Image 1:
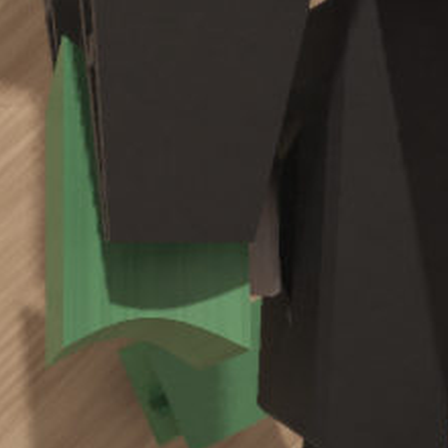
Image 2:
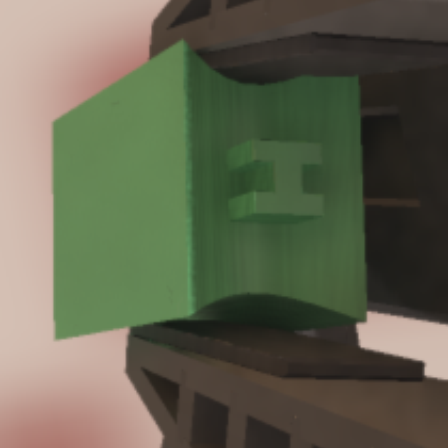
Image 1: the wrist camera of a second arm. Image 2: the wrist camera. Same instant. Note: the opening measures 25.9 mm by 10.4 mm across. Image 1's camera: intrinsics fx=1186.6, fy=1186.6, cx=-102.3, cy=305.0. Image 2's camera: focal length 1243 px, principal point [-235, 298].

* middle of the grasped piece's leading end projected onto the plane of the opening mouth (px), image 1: [299, 217]
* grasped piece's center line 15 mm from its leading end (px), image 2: [208, 211]
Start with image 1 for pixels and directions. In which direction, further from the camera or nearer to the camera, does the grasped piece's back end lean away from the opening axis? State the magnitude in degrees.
0°
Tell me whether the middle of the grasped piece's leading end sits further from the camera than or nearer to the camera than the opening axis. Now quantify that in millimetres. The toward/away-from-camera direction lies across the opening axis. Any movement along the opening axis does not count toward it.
7.9 mm nearer
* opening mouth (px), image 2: [348, 156]
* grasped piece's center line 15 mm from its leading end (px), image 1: [154, 216]
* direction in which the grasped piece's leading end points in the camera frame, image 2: [0.99, 0.03, 0.16]
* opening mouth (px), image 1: [283, 216]
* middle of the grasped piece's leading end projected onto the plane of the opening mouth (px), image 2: [342, 217]
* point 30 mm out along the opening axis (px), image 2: [131, 143]
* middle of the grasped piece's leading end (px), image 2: [316, 216]
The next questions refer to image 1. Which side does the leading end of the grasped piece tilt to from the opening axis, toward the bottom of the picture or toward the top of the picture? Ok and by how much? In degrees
1° up
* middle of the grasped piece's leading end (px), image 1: [270, 216]
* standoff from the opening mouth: 3.7 mm
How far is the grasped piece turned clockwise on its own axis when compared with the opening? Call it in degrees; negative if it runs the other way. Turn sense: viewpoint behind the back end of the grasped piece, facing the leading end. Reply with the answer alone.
-12
